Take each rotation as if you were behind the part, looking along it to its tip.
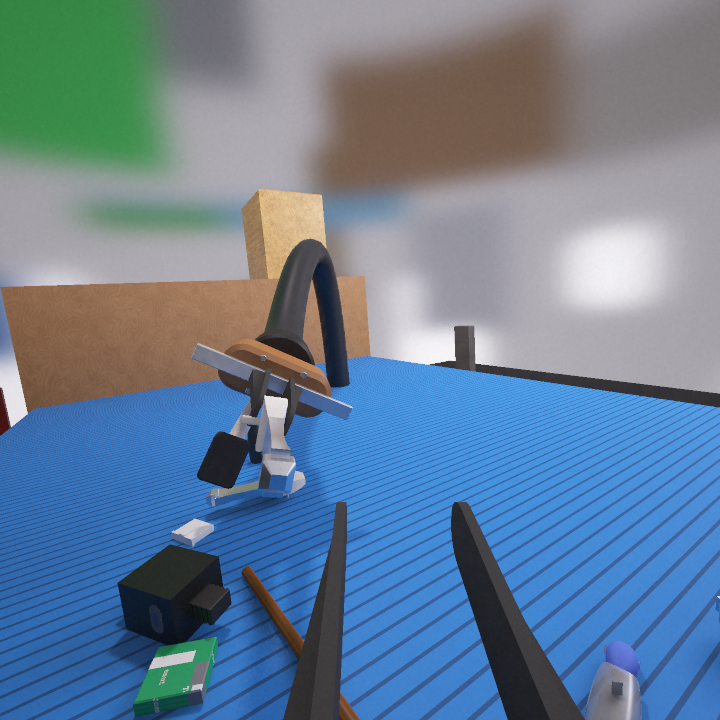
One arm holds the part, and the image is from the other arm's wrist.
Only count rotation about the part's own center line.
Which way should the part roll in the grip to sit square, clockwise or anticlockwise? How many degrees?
anticlockwise, 13°
